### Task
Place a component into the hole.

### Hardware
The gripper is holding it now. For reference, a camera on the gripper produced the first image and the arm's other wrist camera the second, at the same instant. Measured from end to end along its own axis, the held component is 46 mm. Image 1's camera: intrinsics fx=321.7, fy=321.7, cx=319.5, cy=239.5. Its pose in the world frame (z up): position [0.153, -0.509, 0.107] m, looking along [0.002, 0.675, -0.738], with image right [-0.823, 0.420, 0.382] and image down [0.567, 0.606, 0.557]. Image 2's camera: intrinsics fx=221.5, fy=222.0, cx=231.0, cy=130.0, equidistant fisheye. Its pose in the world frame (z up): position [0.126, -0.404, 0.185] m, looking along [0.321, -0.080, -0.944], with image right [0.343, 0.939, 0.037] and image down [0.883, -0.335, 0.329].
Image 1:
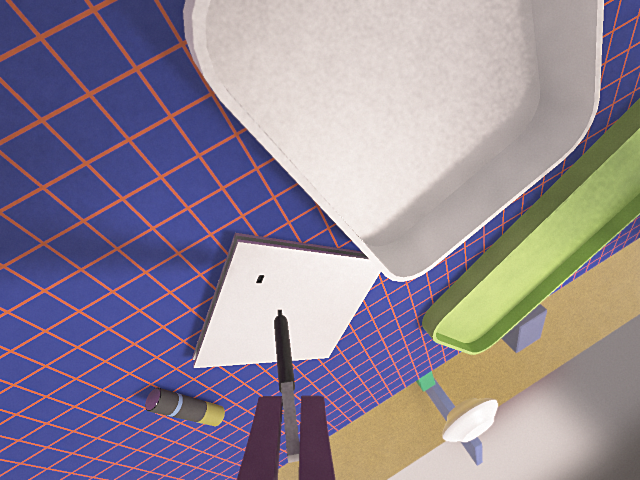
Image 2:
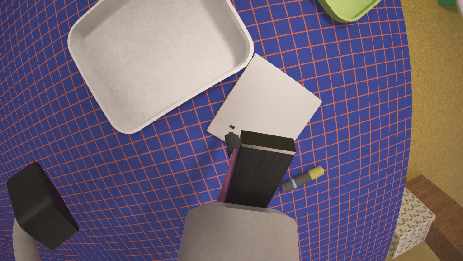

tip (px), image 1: (279, 312)
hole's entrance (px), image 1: (260, 279)
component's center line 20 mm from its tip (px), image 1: (284, 364)
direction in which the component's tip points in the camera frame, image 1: [-0.17, -0.69, 0.70]
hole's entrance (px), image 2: (232, 126)
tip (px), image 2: (230, 133)
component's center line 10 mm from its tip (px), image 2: (232, 140)
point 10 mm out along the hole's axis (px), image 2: (232, 130)
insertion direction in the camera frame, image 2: [-0.04, -0.33, 0.94]
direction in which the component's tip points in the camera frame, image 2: [-0.14, -0.53, 0.83]
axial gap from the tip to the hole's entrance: 21.8 mm
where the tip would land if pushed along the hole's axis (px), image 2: (230, 124)
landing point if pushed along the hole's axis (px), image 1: (264, 274)
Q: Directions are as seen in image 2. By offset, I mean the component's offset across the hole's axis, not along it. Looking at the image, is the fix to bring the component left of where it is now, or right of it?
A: The fix is to bring it right.
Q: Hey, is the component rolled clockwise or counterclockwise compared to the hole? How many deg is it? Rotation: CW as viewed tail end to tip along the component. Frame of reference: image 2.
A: Hard to tell from this view: somewhere between 2° counterclockwise and 39° counterclockwise. I'd look again from closer, or from another side.
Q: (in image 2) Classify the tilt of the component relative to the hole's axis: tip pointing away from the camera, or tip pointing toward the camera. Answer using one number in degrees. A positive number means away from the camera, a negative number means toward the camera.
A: -14
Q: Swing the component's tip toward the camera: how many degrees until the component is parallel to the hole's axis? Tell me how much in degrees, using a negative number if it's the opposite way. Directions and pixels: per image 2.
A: -14
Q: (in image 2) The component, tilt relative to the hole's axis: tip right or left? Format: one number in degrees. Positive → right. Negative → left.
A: -4
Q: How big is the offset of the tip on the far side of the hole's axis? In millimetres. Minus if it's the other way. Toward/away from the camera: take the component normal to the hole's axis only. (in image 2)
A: -2.5
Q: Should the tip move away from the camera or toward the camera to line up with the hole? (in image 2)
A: away
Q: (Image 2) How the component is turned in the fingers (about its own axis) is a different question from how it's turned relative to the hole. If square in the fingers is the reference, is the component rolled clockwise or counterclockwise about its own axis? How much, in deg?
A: Hard to tell from this view: probably between 16° clockwise and 21° counterclockwise. A closer look or another angle would help.
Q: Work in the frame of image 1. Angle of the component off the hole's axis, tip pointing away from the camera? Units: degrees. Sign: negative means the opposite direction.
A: -5
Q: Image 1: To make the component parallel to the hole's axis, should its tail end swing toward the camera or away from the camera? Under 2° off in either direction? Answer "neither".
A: toward
